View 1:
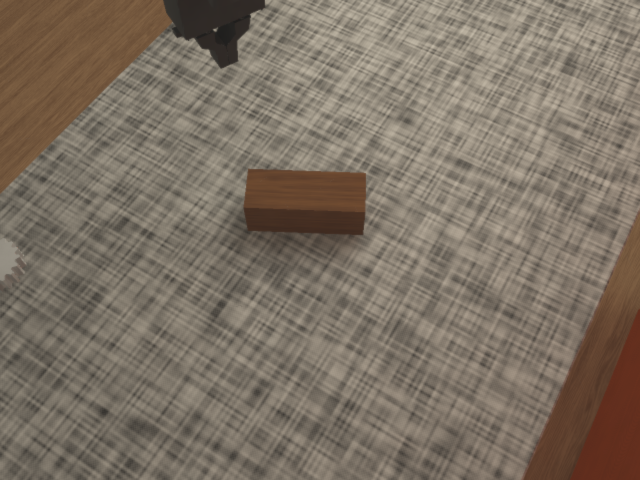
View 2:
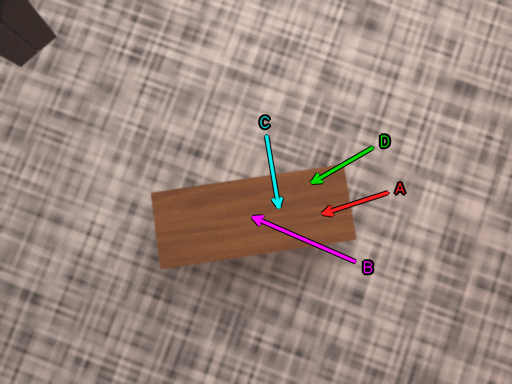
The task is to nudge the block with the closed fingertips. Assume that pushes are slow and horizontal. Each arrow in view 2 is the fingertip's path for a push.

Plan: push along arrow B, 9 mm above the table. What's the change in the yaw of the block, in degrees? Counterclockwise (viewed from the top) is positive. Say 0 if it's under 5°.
15
